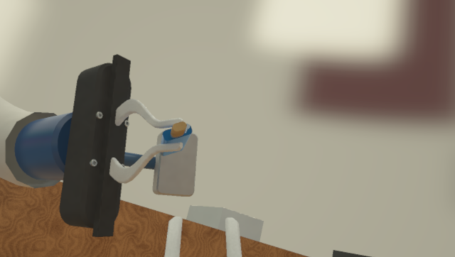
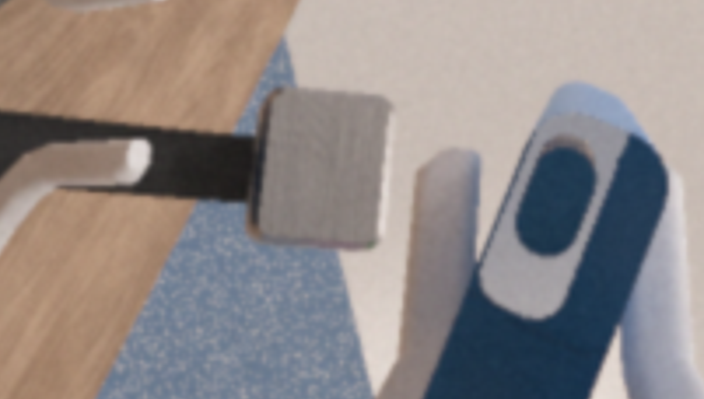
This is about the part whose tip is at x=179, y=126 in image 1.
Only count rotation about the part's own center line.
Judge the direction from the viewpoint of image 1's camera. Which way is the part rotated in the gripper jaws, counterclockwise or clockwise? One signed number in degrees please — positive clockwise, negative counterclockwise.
-22
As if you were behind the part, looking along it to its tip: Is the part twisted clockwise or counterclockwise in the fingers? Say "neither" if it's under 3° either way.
Clockwise
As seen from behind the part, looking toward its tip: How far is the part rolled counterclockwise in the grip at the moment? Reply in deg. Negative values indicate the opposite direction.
-22
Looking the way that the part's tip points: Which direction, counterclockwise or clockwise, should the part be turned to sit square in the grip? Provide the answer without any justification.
Counterclockwise
